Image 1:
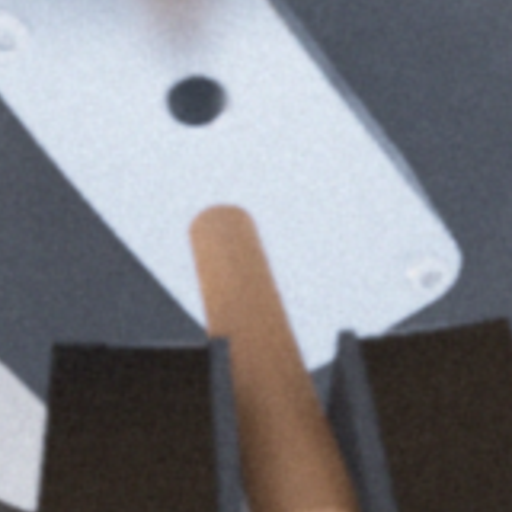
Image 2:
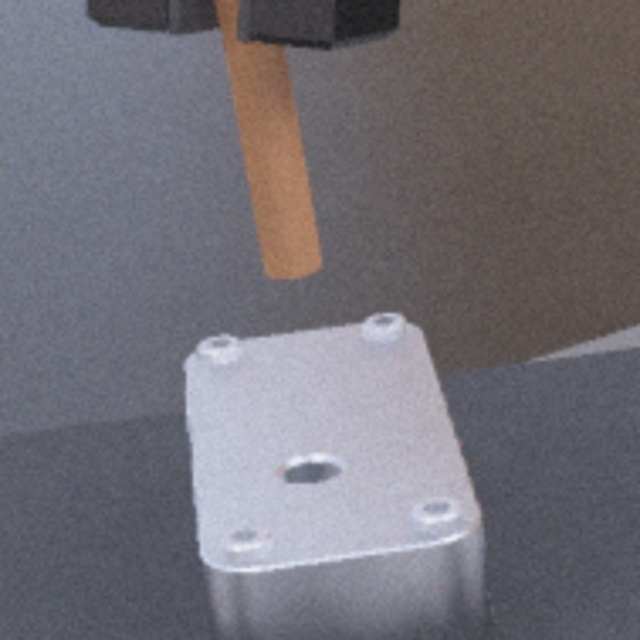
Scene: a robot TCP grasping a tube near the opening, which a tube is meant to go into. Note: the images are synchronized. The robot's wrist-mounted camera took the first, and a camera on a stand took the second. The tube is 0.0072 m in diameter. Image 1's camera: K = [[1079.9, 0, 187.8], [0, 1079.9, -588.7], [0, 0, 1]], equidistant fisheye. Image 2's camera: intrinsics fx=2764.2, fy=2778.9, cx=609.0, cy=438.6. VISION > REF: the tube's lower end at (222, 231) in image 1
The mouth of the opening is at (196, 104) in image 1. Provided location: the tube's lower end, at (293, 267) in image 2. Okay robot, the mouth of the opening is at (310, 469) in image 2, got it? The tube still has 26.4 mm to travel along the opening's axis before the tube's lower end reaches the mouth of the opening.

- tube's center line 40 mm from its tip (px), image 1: (290, 467)
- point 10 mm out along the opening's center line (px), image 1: (204, 140)
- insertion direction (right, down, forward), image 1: [-0.08, 0.18, 0.98]
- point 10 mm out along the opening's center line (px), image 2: (300, 397)
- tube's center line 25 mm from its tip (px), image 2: (259, 78)
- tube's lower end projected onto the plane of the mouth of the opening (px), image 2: (318, 459)
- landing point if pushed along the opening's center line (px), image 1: (199, 124)
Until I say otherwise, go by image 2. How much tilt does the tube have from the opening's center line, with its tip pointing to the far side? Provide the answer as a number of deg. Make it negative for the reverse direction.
3
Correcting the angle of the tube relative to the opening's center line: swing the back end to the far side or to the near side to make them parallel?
far side
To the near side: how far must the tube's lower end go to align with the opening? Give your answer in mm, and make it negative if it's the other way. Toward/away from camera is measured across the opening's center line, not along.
3
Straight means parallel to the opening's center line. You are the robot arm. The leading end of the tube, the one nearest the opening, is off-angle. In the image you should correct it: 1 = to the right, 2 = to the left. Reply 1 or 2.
2
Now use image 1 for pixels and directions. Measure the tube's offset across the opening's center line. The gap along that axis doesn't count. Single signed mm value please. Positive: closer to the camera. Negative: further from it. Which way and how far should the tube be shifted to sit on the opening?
3
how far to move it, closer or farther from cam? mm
closer, 3 mm
